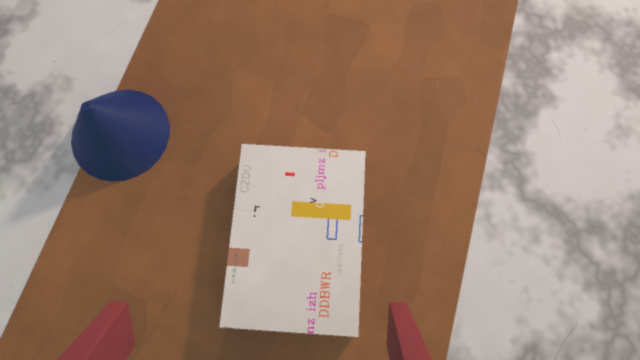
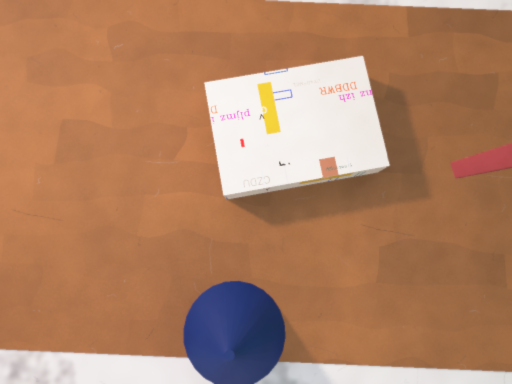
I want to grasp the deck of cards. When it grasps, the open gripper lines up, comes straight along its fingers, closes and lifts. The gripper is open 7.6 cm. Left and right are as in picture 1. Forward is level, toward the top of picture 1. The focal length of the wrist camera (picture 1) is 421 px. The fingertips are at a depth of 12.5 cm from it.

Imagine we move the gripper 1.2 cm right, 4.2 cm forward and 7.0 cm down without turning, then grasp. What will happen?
It's held firmly, and lifts cleanly.

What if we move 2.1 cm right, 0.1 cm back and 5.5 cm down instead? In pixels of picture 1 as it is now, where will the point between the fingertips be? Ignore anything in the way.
(328, 319)

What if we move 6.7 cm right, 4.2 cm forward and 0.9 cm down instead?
(461, 194)

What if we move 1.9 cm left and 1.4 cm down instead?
(209, 321)

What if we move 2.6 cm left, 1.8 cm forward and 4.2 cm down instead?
(212, 271)
